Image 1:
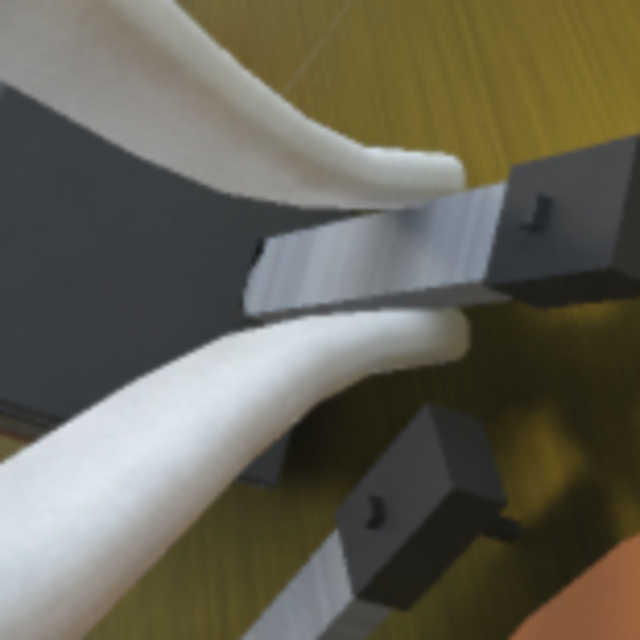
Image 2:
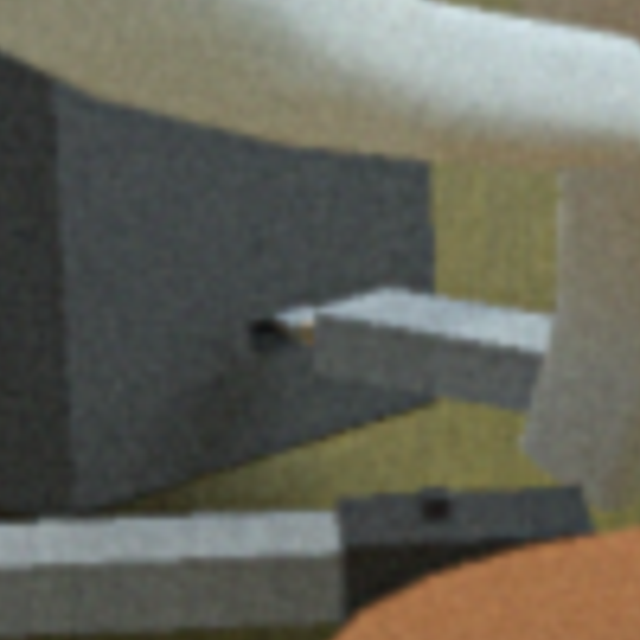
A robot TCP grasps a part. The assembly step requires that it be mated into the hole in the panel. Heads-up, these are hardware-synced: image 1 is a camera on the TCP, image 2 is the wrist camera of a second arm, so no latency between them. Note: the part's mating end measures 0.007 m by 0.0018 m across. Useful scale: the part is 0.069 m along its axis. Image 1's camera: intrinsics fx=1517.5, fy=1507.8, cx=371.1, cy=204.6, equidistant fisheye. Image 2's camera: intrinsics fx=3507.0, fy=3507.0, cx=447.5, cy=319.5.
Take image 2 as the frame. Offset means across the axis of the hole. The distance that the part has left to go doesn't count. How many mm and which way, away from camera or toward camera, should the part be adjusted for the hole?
2.6 mm away from the camera.
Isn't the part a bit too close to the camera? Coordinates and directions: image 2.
Yes
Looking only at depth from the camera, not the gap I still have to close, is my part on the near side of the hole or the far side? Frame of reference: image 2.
It's on the near side.
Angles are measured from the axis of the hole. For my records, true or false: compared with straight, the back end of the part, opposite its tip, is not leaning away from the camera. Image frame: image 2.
False
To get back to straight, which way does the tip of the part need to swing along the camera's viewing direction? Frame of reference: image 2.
Away from the camera
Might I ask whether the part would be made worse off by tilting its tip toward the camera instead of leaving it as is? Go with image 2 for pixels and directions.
Yes
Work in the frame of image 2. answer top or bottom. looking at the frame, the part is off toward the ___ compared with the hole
top
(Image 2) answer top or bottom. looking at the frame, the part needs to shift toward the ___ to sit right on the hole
bottom
